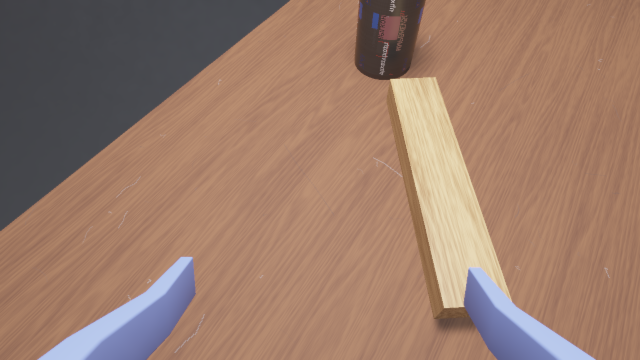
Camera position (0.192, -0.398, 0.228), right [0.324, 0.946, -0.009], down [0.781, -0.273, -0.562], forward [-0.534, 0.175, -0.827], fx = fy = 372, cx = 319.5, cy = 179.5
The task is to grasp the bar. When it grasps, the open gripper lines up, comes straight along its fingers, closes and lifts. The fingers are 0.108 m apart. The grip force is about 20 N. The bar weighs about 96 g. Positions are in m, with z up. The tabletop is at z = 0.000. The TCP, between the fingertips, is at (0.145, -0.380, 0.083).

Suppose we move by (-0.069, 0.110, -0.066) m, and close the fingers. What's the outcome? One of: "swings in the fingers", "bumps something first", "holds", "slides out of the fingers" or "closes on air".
holds
